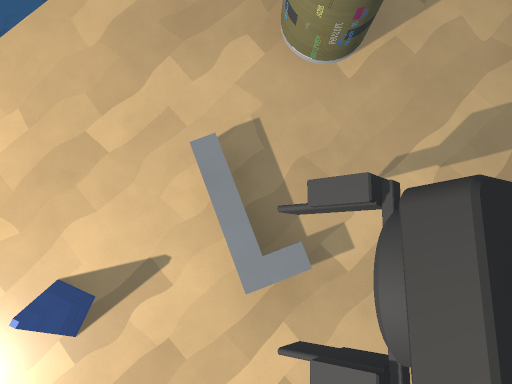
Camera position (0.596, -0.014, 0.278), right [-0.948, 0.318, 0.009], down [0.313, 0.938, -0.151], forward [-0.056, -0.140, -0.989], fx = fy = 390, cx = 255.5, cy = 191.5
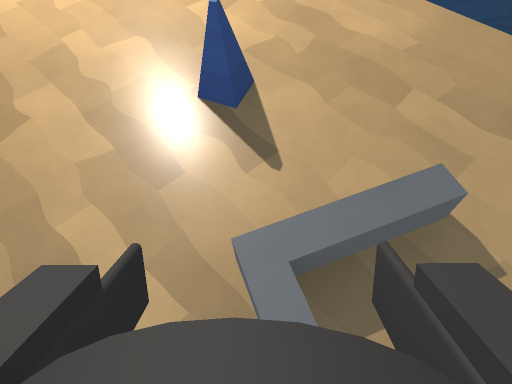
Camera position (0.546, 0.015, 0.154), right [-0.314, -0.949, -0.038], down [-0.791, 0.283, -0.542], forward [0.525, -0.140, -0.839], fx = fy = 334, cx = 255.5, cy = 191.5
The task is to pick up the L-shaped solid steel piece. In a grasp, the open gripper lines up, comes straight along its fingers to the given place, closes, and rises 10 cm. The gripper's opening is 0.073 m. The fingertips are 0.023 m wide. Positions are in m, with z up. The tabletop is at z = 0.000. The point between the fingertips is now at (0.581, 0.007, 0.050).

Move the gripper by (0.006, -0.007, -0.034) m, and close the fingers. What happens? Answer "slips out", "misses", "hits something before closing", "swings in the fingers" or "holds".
holds

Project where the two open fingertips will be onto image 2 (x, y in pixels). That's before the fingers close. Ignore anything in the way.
(185, 282) and (360, 282)

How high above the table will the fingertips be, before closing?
0.016 m

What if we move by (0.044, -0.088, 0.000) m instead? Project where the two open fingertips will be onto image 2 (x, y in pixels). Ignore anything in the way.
(335, 114) and (509, 111)

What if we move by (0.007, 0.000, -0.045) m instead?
(175, 294) and (339, 293)

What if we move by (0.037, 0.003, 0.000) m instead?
(124, 186) and (317, 184)

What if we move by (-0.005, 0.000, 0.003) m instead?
(145, 285) and (384, 284)

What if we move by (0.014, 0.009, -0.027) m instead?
(138, 272) and (318, 271)
